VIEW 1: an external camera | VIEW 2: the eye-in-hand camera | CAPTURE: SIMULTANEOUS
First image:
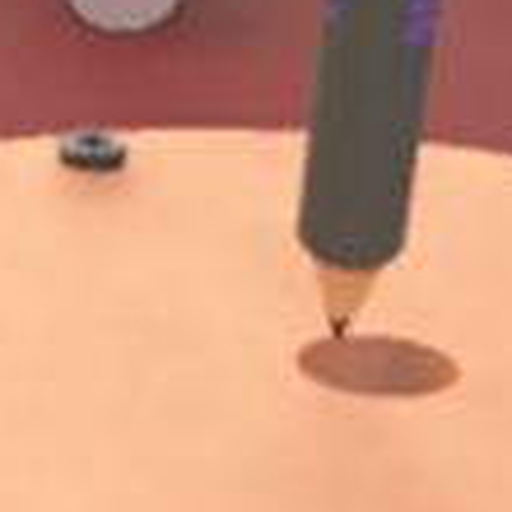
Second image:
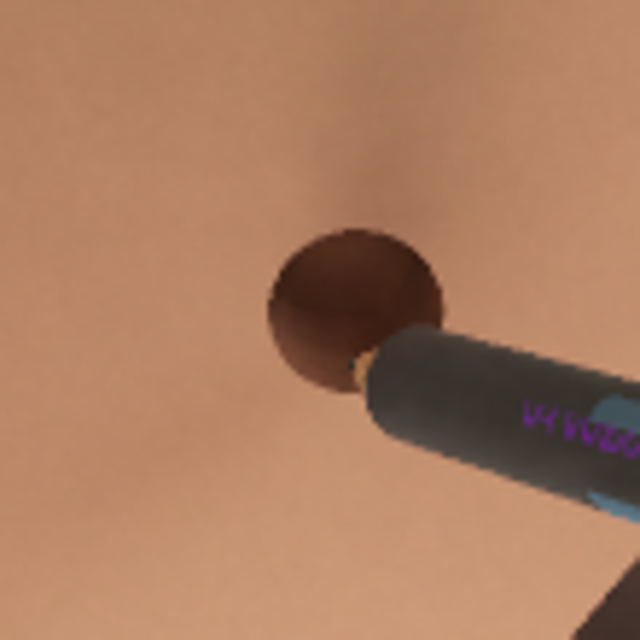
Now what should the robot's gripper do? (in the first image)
Tilt the held pen's back end 22.0° to the far side, pivoting on its leading end. Shift the held pen 3.9 mm right. Then slide it straight in.
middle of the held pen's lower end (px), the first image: [337, 335]
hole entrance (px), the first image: [377, 365]
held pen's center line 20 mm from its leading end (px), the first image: [359, 173]
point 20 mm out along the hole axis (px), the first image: [397, 159]
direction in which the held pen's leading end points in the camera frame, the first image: [-0.17, 0.70, 0.69]
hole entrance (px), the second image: [357, 312]
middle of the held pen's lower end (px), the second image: [353, 365]
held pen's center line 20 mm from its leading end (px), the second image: [460, 397]
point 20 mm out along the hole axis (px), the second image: [377, 380]
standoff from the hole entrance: 2.0 mm
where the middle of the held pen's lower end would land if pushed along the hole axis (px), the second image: [351, 358]
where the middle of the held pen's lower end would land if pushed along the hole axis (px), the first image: [336, 354]
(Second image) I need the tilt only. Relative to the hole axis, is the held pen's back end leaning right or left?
right
